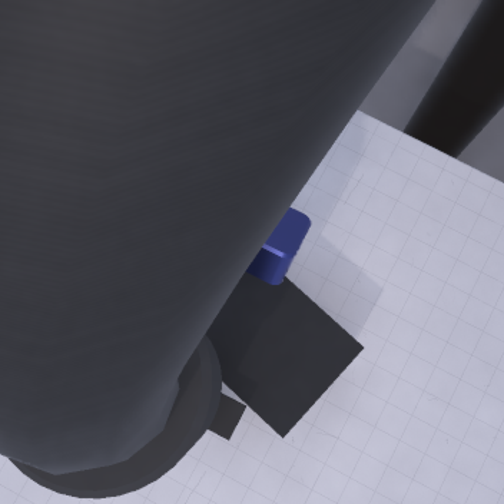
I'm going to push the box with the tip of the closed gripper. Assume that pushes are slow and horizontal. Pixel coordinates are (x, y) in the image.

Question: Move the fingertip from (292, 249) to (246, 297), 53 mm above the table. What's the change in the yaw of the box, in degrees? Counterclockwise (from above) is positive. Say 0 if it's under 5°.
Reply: 24
